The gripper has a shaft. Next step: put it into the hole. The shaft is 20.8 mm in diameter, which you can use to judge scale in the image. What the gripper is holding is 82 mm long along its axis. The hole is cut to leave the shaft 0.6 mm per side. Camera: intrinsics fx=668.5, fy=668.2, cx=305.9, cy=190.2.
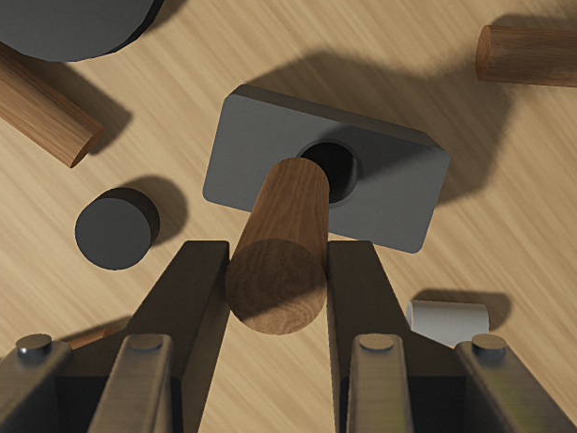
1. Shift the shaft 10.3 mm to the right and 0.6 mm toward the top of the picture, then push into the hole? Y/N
No. Swing the shaft's rear end 2 degrees to the right, pivoting on its tip. Then make that move, and guide it straight in.
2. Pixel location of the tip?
(296, 189)
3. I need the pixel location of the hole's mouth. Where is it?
(327, 174)
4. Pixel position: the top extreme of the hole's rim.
(327, 142)
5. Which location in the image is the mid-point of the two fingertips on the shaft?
(278, 276)
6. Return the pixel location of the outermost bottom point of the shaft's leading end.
(296, 220)
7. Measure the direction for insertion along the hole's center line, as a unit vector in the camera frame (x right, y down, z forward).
[0.00, -0.24, 0.97]
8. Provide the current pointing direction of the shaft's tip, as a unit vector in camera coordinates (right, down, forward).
[0.04, -0.25, 0.97]
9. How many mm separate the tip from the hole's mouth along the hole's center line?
Can't tell exactly from nearly end-on: about 5 to 29 mm. A side view would settle it.
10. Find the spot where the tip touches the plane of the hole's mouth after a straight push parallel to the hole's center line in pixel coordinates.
(297, 175)
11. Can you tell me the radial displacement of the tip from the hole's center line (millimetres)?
10.3 mm
